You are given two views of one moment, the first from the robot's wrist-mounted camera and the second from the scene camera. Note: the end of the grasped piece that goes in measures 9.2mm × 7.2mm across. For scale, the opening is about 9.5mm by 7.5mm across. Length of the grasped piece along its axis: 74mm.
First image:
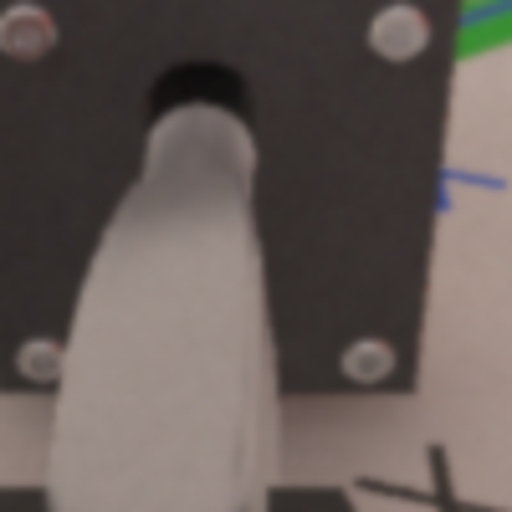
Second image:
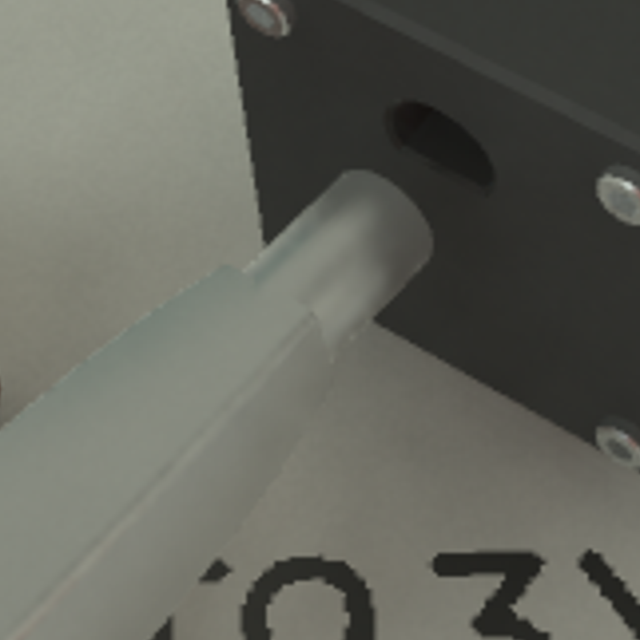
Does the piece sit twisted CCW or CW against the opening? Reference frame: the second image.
It sits twisted 9.3° CCW.
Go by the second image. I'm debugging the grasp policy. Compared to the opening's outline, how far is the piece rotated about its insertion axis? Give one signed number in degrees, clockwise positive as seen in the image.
-9.3°
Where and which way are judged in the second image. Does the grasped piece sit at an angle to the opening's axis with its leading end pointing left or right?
right
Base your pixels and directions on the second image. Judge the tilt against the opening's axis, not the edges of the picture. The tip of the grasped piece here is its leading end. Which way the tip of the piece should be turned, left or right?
It should be turned to the left.
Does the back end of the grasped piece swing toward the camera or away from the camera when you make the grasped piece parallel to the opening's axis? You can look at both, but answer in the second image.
away
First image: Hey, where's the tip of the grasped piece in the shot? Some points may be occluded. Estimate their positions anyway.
(200, 152)
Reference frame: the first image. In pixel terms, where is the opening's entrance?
(199, 111)
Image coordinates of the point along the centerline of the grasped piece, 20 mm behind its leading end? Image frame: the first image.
(188, 269)
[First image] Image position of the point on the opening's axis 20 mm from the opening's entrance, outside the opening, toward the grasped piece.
(203, 233)
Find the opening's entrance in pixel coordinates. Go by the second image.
(439, 150)
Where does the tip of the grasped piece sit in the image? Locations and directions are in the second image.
(387, 214)
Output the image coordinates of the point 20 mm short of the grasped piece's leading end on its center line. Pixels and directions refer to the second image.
(212, 392)
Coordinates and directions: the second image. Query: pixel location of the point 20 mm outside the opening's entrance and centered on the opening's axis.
(285, 338)
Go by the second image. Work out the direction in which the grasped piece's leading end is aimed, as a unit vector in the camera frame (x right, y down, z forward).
[0.63, -0.56, 0.54]
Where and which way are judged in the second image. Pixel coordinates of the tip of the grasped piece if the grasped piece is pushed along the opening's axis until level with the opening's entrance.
(439, 150)
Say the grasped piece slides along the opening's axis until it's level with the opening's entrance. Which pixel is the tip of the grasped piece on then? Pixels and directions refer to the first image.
(199, 112)
